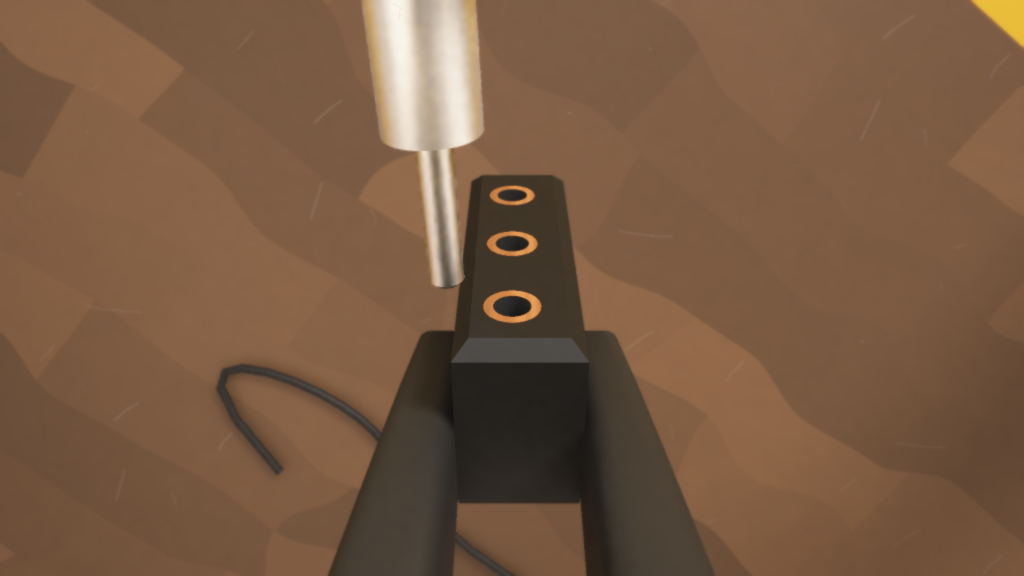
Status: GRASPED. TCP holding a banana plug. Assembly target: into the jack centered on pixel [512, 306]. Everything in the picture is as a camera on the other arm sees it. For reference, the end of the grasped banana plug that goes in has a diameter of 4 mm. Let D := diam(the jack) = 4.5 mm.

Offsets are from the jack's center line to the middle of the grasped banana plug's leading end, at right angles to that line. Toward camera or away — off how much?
1 mm away from the camera.

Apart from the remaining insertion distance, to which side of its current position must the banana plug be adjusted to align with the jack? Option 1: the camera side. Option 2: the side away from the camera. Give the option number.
1
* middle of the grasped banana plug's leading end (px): [447, 282]
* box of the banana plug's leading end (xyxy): [435, 276, 459, 288]
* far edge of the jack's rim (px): [511, 295]
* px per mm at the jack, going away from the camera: 4.8
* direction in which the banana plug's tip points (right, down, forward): [0.04, 0.85, 0.53]
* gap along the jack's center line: 3 mm
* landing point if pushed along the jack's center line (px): [448, 302]
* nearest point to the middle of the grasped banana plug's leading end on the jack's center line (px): [512, 285]
